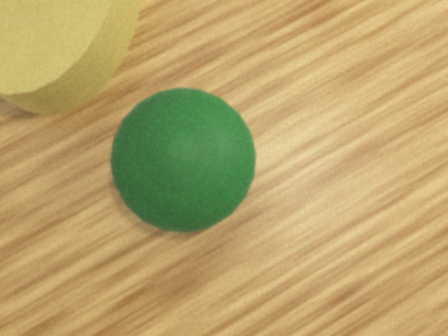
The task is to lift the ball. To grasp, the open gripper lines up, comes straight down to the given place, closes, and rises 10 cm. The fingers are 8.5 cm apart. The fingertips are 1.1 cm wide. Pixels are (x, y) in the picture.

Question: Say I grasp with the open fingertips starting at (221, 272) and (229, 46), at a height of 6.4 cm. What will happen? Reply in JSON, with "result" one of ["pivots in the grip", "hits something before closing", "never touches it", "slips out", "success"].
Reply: {"result": "never touches it"}
